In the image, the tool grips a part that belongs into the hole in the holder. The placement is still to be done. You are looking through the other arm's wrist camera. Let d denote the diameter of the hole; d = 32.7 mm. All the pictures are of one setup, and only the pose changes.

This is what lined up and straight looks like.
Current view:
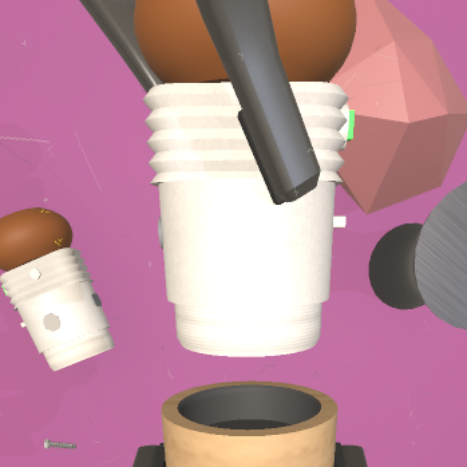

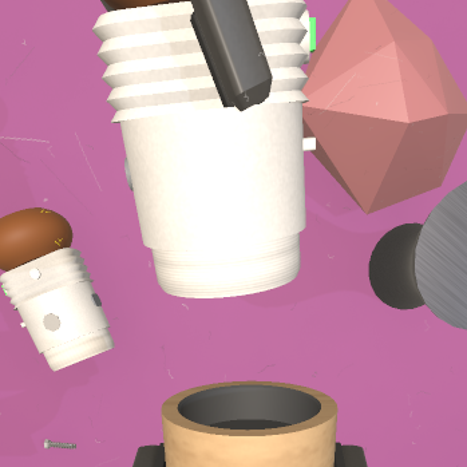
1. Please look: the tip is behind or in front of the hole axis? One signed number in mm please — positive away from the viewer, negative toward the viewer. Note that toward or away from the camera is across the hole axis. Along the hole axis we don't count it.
+6.1

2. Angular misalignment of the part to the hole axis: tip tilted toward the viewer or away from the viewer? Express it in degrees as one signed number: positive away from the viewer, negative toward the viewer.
+8
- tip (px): (229, 279)

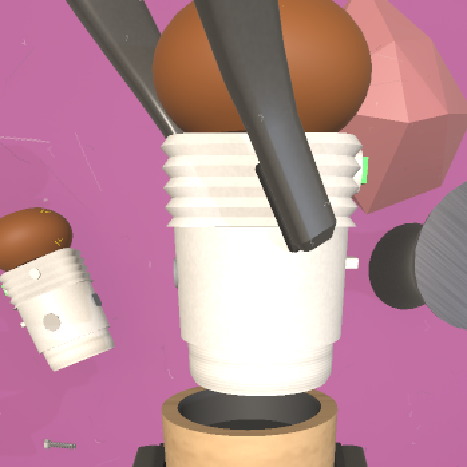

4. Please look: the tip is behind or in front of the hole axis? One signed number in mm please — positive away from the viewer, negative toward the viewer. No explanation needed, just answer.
-1.9

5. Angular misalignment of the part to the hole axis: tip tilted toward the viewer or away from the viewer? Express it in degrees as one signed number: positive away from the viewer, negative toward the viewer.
0
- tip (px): (260, 376)

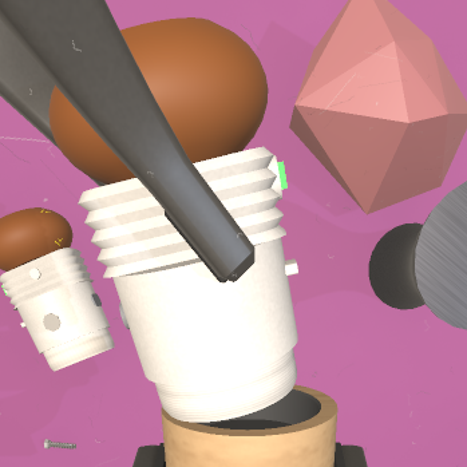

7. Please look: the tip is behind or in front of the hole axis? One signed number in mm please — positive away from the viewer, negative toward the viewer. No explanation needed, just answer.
-1.5

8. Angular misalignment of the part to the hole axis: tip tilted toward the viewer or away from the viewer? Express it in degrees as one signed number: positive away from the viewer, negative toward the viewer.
+4
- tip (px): (230, 392)

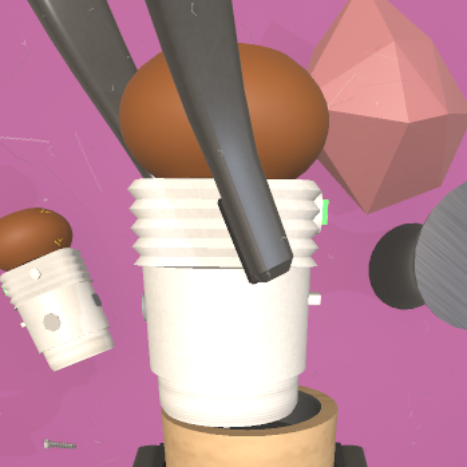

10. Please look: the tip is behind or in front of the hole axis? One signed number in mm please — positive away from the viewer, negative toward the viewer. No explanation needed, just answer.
-1.5

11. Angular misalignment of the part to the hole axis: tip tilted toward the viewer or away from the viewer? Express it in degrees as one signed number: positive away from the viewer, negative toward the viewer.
-1
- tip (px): (229, 405)

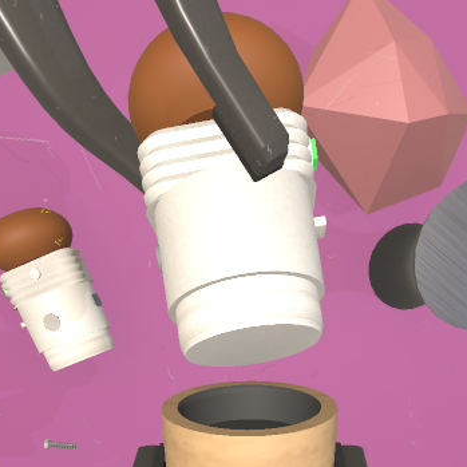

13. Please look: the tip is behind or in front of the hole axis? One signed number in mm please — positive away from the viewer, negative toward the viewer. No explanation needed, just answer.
-1.9

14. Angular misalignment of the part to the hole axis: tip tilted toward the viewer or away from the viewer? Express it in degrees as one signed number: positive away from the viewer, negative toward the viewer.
-27
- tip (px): (253, 347)

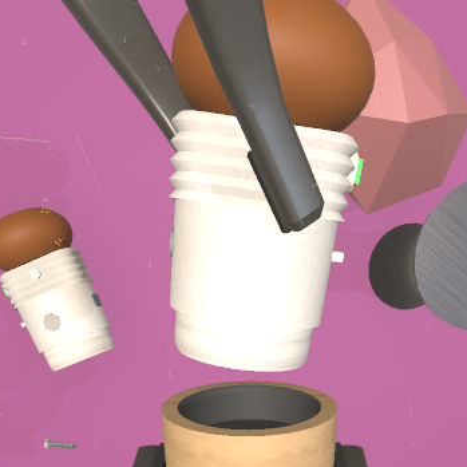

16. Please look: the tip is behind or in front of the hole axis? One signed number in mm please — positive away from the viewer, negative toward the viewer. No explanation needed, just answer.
+6.6

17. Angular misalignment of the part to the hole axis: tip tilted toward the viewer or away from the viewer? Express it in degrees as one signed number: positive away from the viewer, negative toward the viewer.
0
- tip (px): (241, 353)

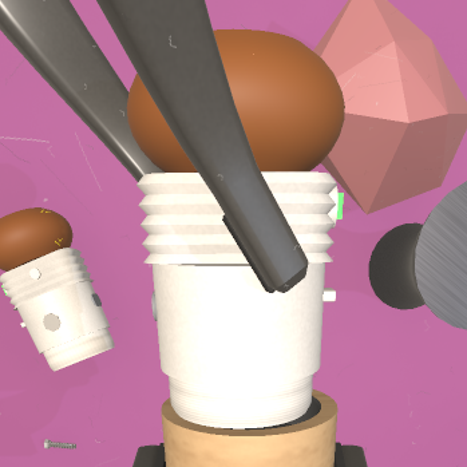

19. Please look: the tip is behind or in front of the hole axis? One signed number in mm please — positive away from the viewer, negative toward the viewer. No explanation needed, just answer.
-4.3

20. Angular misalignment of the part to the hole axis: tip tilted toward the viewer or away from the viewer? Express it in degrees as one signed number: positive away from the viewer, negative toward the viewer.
0
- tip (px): (241, 405)
